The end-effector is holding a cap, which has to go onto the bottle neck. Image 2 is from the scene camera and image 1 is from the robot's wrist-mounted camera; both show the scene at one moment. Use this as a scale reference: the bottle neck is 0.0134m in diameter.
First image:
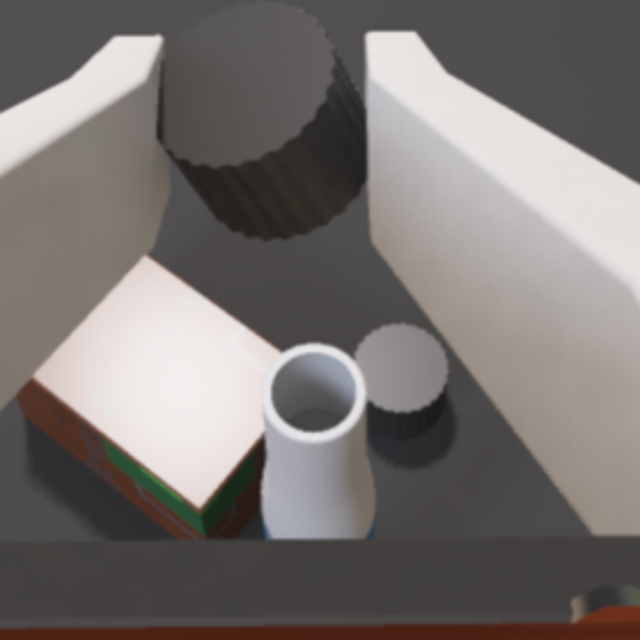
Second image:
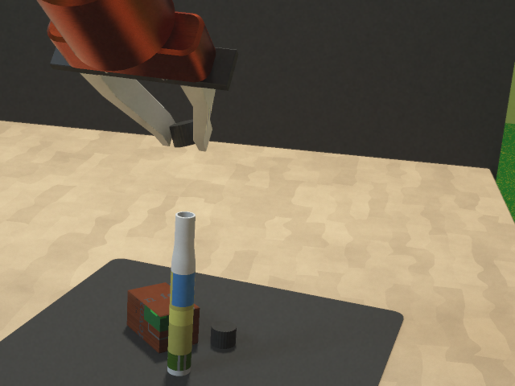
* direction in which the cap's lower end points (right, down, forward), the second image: [0.22, 0.95, 0.21]
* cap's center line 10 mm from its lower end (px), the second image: (184, 129)
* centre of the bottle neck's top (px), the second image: (185, 214)

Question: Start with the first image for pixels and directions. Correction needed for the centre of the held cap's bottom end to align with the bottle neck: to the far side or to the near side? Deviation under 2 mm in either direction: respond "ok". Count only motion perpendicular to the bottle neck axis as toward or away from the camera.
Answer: near side

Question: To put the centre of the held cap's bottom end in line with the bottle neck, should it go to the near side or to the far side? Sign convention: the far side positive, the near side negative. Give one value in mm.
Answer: -4.5
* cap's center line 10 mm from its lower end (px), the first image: (254, 105)
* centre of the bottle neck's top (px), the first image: (313, 391)
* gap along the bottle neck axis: 47.8 mm

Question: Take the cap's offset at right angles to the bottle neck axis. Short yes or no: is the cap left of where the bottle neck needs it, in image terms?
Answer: Yes

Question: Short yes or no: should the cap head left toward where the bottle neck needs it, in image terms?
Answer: No
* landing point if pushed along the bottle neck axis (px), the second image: (185, 212)

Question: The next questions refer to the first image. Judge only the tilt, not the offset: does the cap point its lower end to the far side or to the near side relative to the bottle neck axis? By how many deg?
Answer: near side, 1°
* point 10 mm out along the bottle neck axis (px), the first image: (311, 357)
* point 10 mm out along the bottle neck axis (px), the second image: (186, 200)
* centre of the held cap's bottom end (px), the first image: (287, 158)

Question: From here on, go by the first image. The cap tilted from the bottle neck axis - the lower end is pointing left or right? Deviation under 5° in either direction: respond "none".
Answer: right
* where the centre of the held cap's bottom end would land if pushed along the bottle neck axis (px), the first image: (300, 360)
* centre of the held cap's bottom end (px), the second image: (188, 143)
